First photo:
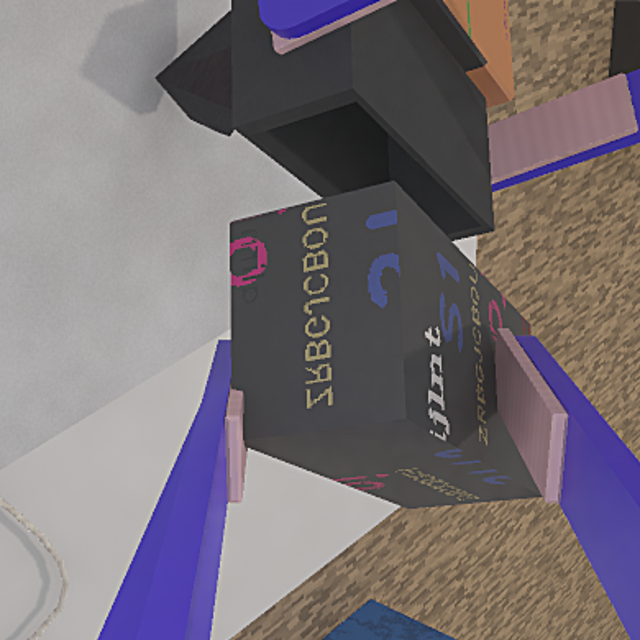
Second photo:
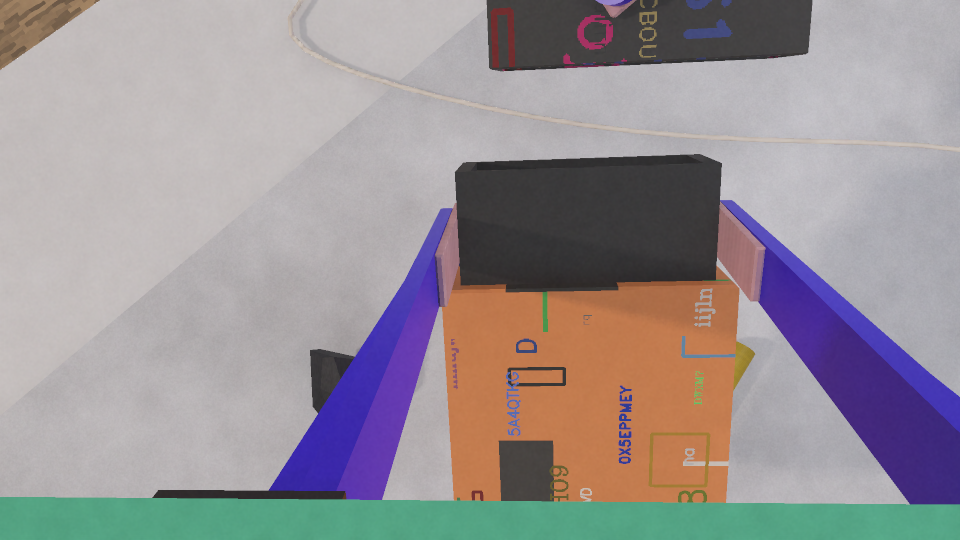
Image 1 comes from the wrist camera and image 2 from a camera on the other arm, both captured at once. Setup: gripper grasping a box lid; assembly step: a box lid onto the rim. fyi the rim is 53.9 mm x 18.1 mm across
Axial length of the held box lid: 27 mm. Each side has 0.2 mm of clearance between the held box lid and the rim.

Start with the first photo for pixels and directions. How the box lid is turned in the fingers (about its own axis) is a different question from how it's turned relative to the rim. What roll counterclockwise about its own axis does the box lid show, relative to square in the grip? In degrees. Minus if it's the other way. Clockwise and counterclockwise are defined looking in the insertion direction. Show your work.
Across its leading end, its midline runs from (328, 292) to (473, 262)
Square in the fingers, that would run from (321, 280) to (476, 275)
So it's rolled about 26° counterclockwise
Final answer: 26
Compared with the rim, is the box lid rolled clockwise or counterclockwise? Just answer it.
clockwise
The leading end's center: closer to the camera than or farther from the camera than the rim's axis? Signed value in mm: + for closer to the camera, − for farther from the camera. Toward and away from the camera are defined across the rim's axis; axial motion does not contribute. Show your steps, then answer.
The first photo: leading end at (398, 277), rim at (377, 184)
The second photo: leading end at (637, 63), rim at (582, 162)
Let g be the gap along the axis, d the offset away from the first photo's camera, and s the offset to the right in the first photo
s ≈ 2.5 mm
In the first photo it looks 12.6 mm out along the axis: 0.9 g + 0.43 d = 12.6
In the second photo it looks 10.8 mm across the axis (right is positive): -0.95 d - 0.33 s = 10.8
Solving: g = 19.8 mm, d = -12.2 mm
Final answer: 12.2
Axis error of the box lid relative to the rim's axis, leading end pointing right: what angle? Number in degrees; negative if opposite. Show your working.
Leading end at (398, 277)
20 mm back along its center line: (405, 419)
If it were straight, that would be at (405, 419)
The difference has a component of 0.0 px right
At about 7.67 px/mm, that's 0.0 / 7.67 = 0.0 mm
Its back end leans asin(0.0 / 20) = 0° that way
Final answer: 0
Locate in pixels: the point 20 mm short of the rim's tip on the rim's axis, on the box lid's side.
(382, 309)
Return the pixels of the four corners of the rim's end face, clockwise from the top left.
(232, 127), (352, 88), (494, 231), (394, 254)
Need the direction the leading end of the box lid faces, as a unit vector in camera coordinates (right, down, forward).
[0.00, -0.98, 0.22]
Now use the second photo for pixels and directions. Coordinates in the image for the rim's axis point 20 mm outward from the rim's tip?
(582, 66)
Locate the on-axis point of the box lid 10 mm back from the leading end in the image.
(638, 9)
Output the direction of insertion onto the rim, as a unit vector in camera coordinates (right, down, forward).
[0.04, 0.96, 0.27]
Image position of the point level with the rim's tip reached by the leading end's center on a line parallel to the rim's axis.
(635, 164)
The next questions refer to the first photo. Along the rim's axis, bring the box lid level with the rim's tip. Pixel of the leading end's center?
(392, 145)
